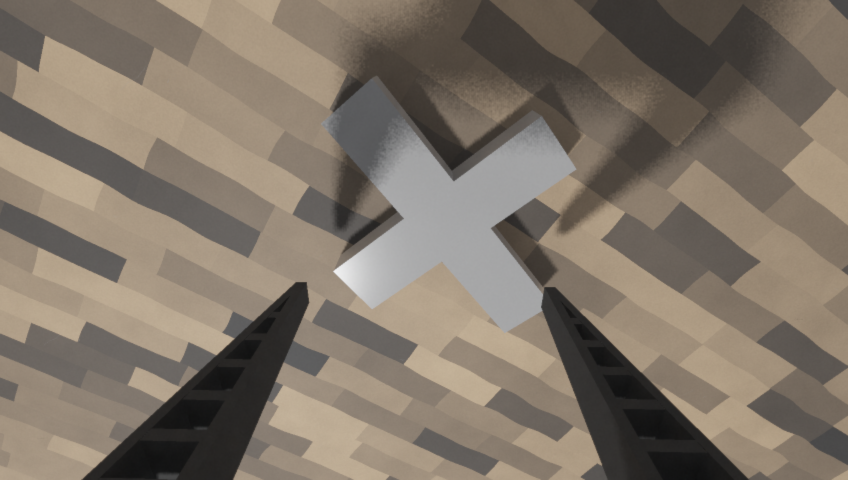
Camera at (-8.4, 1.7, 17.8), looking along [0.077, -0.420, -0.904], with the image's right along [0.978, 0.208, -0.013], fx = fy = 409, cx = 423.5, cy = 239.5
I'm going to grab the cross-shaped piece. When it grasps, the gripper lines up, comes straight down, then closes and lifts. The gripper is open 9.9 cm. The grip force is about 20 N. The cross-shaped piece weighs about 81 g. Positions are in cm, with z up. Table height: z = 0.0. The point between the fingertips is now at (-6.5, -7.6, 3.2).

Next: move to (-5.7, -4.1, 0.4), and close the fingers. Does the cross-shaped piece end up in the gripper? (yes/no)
yes

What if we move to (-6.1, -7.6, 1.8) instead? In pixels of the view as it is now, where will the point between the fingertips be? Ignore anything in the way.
(434, 280)
